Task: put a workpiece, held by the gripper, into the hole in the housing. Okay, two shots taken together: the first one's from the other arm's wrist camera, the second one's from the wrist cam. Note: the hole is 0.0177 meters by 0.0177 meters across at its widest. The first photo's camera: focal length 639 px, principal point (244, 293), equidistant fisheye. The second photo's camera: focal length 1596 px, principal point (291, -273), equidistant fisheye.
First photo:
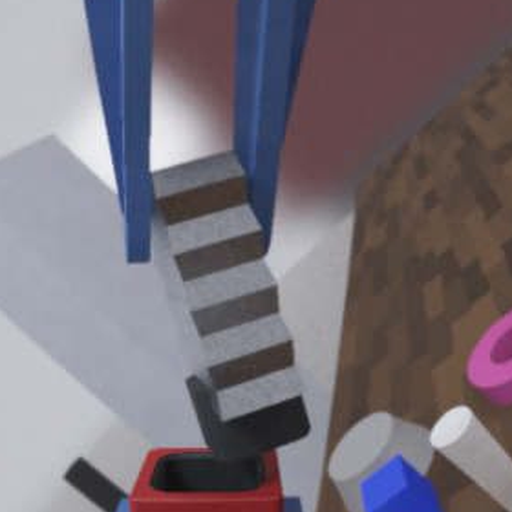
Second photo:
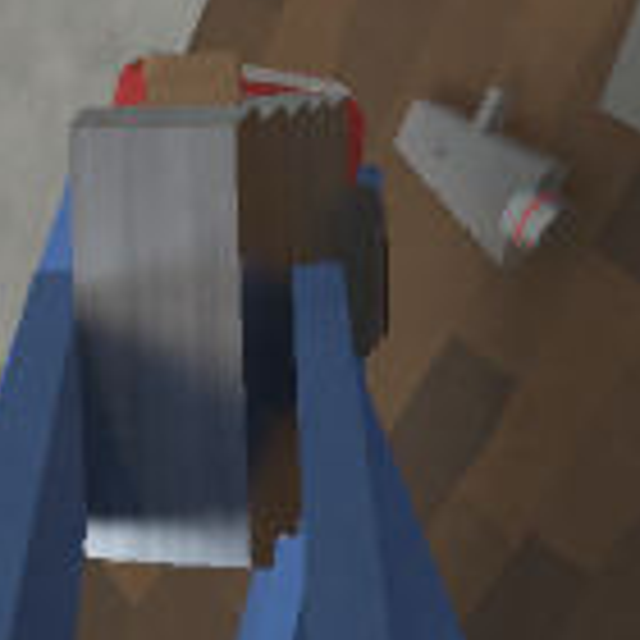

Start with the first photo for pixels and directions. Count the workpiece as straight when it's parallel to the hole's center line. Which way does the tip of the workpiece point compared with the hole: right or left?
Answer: Right
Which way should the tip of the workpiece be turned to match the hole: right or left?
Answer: Left
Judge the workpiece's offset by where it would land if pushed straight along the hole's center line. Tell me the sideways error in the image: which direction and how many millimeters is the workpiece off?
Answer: Right, 8.4 mm
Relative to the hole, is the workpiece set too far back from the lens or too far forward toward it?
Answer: Too far forward toward the lens, 3.2 mm.
